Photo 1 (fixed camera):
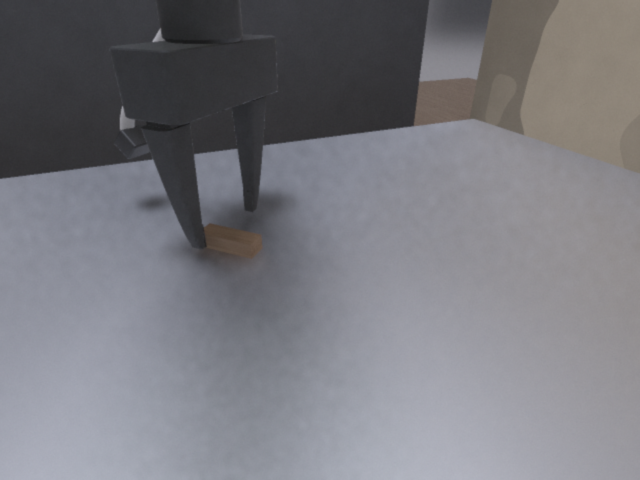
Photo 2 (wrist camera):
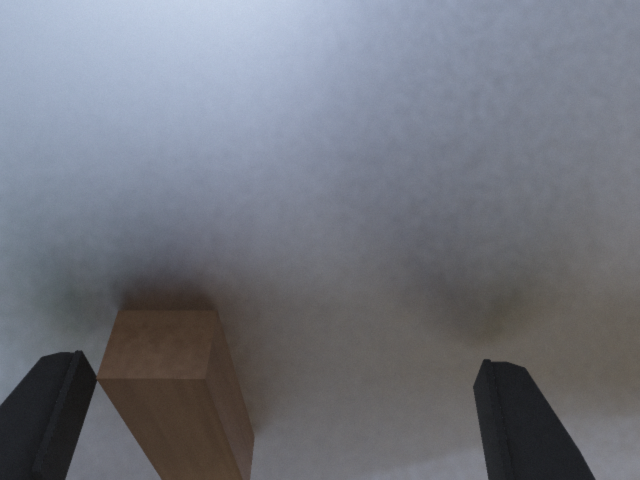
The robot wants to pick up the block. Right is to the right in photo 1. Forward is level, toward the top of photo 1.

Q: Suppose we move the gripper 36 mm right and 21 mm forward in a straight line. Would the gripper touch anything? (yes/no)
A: yes
